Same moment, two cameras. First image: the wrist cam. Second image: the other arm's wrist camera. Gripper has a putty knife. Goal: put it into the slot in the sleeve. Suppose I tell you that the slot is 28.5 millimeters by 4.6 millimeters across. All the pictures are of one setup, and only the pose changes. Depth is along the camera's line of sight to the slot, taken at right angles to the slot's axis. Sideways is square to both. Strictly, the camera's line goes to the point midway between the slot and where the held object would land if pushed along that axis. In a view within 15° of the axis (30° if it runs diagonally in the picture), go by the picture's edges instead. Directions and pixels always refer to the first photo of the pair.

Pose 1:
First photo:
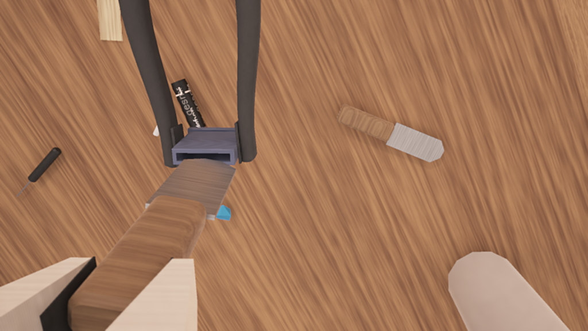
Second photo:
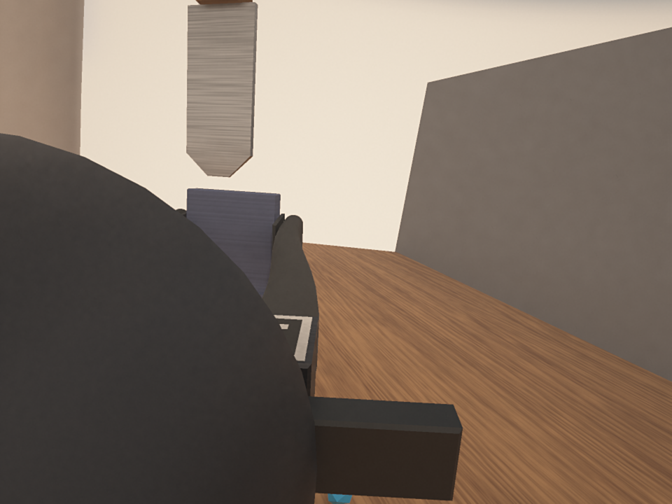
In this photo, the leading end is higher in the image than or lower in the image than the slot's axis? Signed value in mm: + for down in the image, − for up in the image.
0.4
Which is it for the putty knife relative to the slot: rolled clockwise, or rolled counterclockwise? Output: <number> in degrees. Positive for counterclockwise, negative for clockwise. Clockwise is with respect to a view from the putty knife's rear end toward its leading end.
-10
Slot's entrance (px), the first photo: (203, 157)
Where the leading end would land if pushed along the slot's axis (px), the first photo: (215, 158)

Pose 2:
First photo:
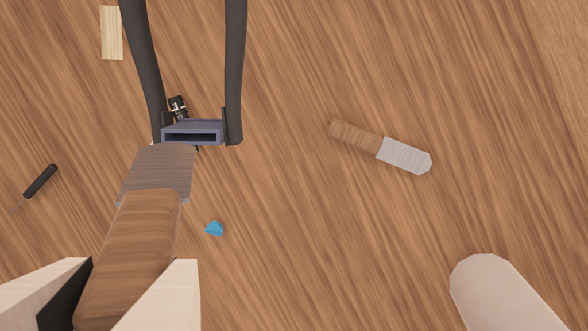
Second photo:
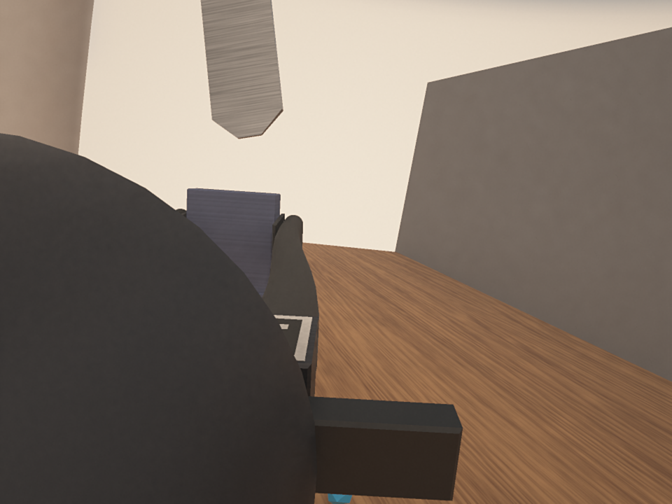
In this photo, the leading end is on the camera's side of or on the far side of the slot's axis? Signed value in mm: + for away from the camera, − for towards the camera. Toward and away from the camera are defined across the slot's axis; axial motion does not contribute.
4.5
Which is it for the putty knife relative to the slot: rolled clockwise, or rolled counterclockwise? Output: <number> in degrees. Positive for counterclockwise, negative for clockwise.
-1
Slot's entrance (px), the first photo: (190, 137)
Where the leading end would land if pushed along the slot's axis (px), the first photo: (181, 137)
